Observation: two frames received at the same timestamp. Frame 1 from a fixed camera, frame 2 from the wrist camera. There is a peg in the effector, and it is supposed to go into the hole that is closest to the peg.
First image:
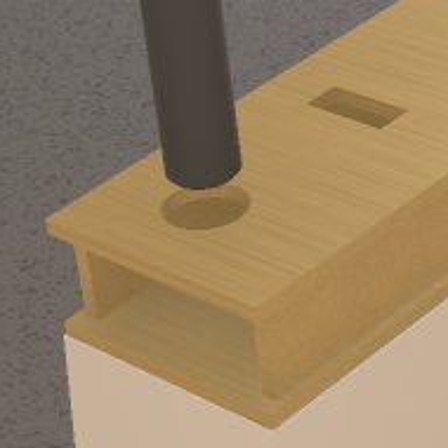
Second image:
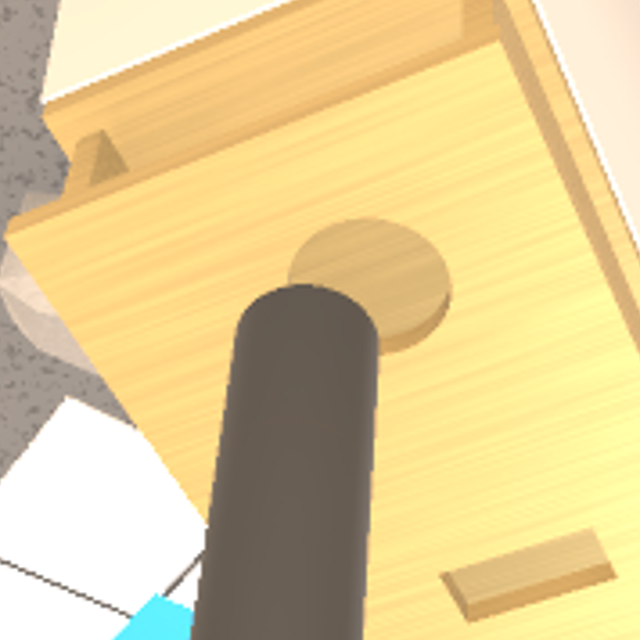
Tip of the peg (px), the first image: (204, 172)
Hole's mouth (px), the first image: (205, 205)
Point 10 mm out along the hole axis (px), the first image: (198, 155)
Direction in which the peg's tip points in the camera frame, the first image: [0.10, 0.85, 0.52]
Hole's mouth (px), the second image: (369, 289)
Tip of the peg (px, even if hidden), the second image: (308, 339)
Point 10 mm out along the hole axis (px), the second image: (365, 353)
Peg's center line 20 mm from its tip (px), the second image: (293, 485)
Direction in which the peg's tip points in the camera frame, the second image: [0.00, -0.71, 0.70]
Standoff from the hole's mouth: 9.6 mm
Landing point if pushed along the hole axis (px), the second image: (314, 277)
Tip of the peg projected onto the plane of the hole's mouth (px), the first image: (210, 221)
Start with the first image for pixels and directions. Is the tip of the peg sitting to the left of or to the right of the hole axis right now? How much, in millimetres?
0.5 mm right
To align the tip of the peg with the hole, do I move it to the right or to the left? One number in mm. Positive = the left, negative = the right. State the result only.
0.5
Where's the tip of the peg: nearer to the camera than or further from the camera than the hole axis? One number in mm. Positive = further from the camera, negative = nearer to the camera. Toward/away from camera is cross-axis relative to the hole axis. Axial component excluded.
-5.2
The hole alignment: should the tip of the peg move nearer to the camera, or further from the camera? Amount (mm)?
5.2 mm further
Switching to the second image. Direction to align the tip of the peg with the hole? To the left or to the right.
Right
